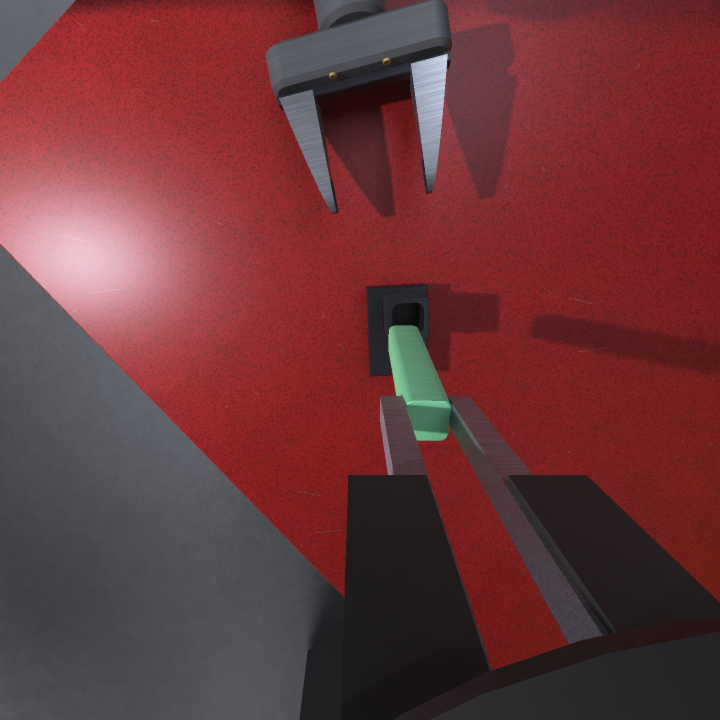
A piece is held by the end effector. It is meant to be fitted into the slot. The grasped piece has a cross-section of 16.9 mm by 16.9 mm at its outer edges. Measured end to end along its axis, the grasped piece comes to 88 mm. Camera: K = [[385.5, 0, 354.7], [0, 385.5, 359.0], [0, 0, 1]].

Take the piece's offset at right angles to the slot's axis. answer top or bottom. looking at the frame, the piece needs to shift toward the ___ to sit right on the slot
top
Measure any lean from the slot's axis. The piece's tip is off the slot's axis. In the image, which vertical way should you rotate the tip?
Down
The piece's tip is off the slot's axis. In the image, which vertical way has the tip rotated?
Up
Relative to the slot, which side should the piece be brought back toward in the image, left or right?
Right
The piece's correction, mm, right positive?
9 mm
